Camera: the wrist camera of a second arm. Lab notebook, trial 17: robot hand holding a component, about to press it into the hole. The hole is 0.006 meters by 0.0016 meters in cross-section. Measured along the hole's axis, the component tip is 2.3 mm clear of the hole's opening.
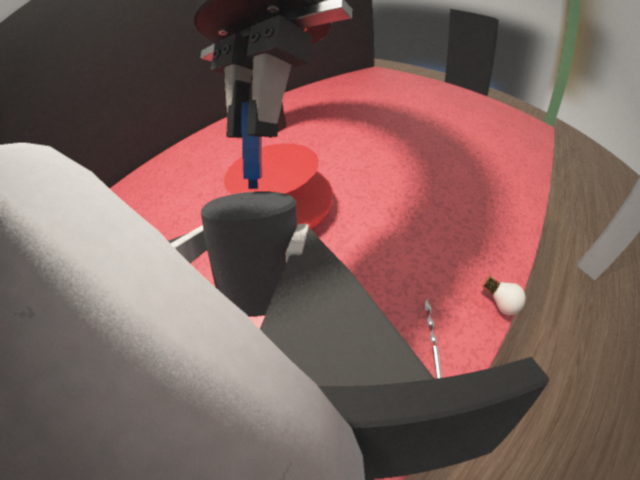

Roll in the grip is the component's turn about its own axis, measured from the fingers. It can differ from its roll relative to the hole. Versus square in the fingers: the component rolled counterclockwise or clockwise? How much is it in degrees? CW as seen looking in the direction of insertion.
Hard to tell from this view: probably between 1.0° counterclockwise and 46.0° counterclockwise. A closer look or another angle would help.

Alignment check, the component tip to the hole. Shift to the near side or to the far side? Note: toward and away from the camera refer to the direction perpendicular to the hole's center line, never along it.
Near side

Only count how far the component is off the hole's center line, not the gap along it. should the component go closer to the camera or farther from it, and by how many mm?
closer to the camera, 8.1 mm

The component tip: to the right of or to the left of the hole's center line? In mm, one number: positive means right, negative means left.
+3.3

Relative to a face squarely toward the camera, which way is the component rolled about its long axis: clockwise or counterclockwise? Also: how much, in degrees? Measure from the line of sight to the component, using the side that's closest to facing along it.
Can't tell exactly from this view: probably between 39.0° clockwise and 6.0° counterclockwise. I'd look again from closer, or from another side.

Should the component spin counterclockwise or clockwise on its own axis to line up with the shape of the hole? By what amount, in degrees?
Can't tell exactly from this view: somewhere between 39.0° clockwise and 6.0° counterclockwise. A closer look or another angle would help.

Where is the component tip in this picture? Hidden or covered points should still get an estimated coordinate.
(253, 189)

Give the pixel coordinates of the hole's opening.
(247, 198)

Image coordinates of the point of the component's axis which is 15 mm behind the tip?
(252, 159)

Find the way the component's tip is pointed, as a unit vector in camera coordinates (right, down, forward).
[-0.03, 0.92, 0.40]

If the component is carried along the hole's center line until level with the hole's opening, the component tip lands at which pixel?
(253, 193)
